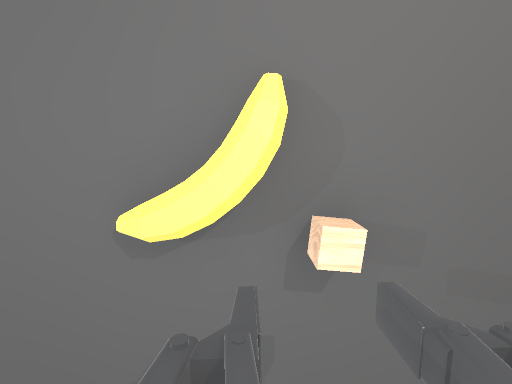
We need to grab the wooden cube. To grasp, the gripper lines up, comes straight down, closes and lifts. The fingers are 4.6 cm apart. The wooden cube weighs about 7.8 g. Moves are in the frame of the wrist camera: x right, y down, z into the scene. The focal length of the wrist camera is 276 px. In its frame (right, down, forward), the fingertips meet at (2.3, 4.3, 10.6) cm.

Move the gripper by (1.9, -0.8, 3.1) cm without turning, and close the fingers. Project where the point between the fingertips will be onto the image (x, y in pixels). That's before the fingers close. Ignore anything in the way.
(341, 263)

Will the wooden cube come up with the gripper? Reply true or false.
false
